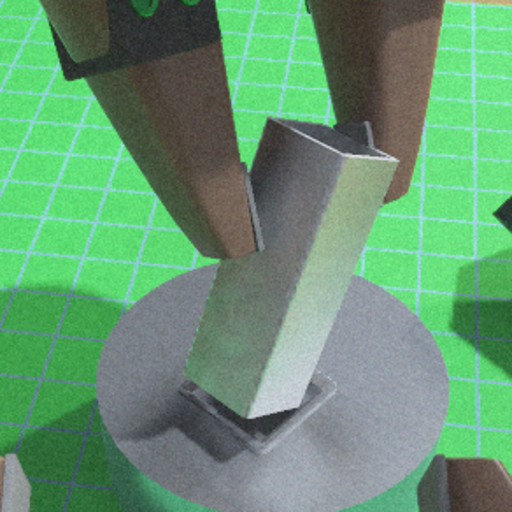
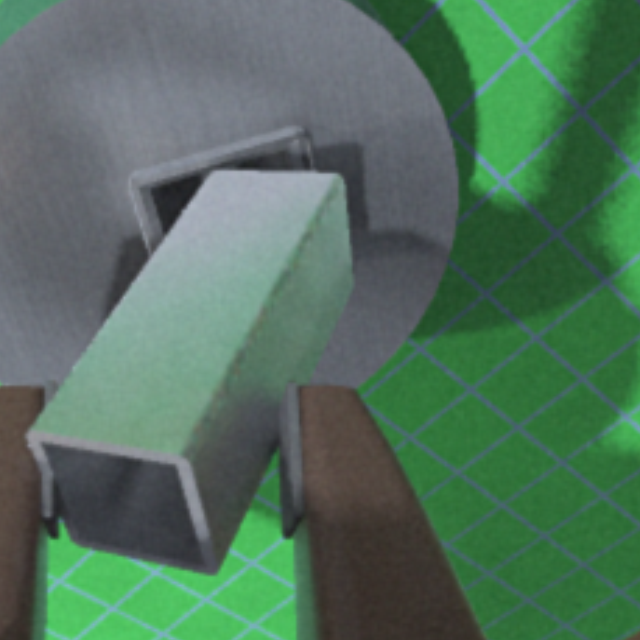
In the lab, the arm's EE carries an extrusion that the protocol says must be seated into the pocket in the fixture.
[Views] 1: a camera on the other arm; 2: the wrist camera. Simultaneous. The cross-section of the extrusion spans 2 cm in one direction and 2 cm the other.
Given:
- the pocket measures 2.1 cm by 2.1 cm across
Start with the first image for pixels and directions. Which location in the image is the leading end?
[241, 389]
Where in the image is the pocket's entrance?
[256, 386]
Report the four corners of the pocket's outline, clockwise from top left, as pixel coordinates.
[191, 388], [252, 339], [322, 384], [261, 436]
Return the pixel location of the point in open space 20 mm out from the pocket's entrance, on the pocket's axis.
[260, 321]
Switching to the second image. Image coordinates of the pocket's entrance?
[235, 235]
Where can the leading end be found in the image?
[282, 232]
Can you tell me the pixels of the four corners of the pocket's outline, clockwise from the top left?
[150, 192], [290, 152], [314, 275], [185, 309]
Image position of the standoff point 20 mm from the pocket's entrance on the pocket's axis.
[252, 305]
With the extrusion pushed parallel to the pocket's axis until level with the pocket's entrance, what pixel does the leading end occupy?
[277, 216]
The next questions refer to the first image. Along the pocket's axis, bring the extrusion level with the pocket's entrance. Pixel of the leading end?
[241, 405]
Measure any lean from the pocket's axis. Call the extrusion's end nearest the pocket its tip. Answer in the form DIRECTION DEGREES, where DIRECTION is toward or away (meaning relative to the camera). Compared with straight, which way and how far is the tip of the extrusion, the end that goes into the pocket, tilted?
toward 23
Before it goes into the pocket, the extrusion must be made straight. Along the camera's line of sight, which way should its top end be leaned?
Toward the camera
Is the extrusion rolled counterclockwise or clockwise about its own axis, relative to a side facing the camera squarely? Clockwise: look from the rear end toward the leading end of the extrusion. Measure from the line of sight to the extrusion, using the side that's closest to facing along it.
Clockwise
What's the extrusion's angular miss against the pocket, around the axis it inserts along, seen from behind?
4 degrees clockwise
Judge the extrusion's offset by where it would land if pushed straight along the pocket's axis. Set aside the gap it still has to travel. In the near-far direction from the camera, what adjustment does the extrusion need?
Move it farther from the camera.
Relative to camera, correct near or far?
Far
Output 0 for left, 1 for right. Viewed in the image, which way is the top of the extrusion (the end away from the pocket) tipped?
1
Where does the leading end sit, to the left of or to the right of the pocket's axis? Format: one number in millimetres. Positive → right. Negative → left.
-3.4
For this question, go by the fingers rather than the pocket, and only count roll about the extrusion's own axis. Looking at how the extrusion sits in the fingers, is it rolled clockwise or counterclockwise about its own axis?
Counterclockwise
